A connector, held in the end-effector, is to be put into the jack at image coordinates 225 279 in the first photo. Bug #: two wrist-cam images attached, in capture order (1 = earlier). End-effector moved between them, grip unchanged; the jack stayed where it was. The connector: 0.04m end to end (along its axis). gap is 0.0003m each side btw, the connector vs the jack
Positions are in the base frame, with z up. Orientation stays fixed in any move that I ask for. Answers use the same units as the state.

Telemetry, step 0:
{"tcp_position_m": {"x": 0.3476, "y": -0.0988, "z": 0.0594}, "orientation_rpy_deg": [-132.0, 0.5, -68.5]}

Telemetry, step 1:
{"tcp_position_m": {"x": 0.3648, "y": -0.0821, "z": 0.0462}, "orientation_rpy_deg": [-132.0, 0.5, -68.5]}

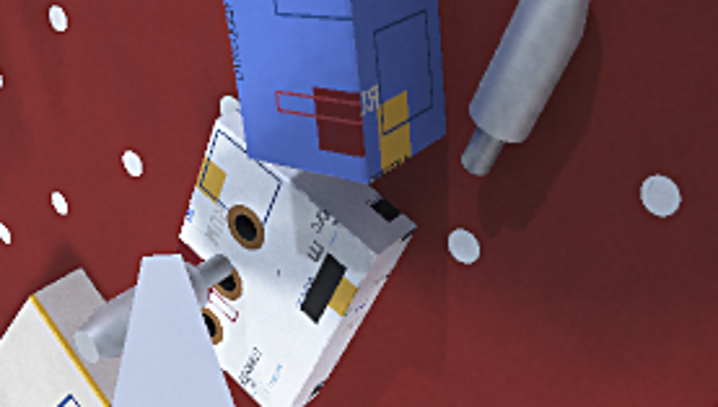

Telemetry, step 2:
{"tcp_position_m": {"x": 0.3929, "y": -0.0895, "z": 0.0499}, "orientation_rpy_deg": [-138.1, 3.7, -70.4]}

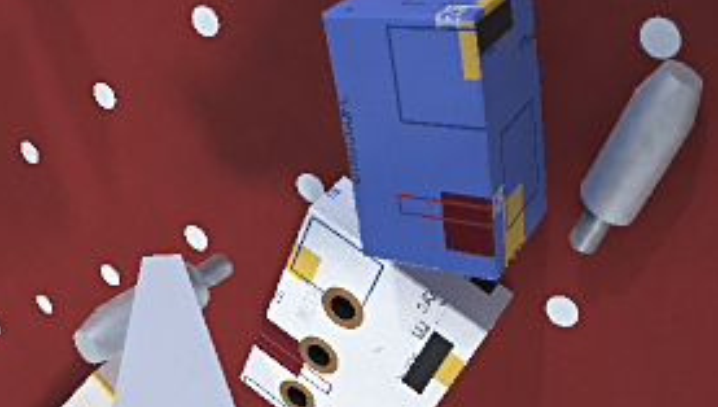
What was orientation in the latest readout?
[-138.1, 3.7, -70.4]
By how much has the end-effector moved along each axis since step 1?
{"x": 0.0281, "y": -0.0074, "z": 0.0037}
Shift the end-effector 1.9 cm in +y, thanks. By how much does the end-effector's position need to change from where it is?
{"x": 0.0000, "y": 0.0190, "z": 0.0000}
